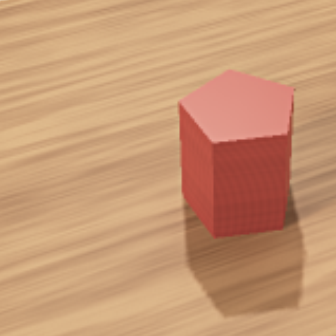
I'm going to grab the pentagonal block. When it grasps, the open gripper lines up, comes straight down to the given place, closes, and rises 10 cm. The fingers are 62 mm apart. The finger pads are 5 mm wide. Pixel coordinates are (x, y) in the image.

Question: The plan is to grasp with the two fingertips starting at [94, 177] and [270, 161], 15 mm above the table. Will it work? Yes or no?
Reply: No
